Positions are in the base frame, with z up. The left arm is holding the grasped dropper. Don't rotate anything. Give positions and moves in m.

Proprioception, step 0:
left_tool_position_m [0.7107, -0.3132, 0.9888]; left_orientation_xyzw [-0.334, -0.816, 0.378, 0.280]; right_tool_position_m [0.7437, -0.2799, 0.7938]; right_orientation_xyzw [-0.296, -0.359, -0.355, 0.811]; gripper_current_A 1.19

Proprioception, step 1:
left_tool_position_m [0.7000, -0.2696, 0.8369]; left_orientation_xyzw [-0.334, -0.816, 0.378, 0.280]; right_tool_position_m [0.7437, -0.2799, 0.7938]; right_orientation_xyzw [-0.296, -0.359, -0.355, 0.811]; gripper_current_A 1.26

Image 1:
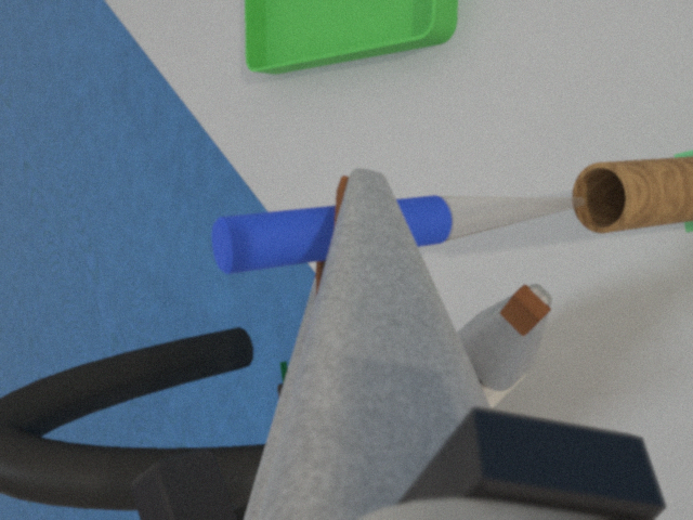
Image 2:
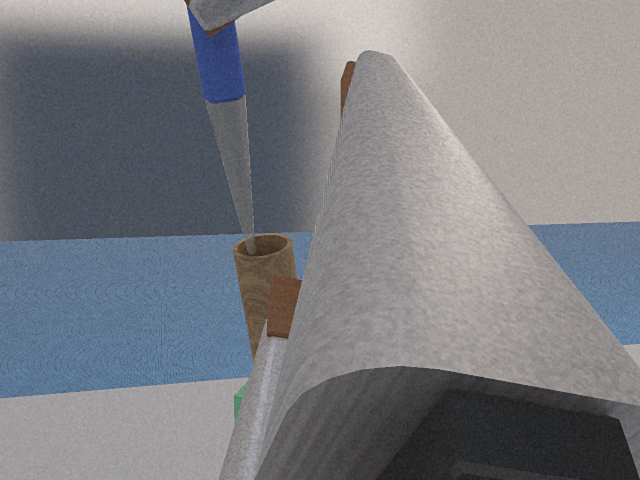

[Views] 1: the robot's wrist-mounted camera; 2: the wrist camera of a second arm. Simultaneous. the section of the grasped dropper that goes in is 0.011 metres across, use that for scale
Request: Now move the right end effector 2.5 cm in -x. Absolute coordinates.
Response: [0.7187, -0.2799, 0.7938]

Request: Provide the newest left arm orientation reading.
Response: [-0.334, -0.816, 0.378, 0.280]
